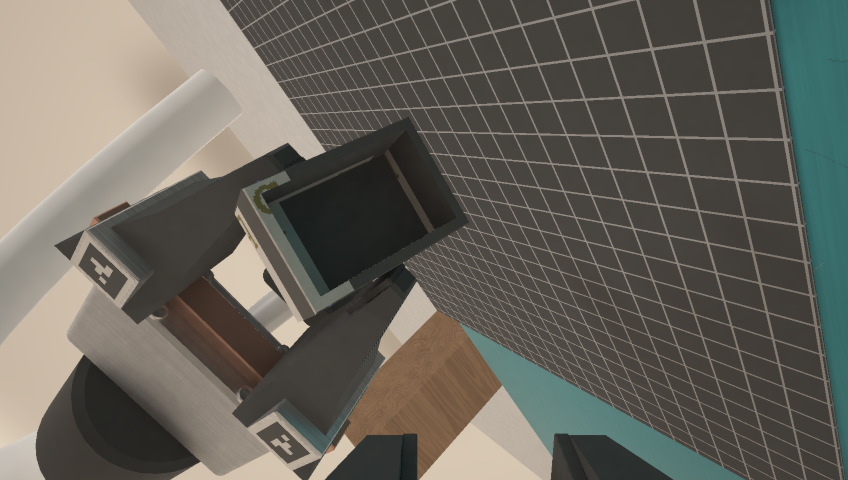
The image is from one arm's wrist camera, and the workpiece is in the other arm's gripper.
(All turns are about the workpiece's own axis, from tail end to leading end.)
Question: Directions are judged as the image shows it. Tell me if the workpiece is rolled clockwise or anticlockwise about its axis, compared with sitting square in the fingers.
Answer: Clockwise
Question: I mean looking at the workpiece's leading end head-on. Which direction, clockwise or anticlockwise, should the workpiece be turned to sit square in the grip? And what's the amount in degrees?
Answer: Anticlockwise, 14 deg
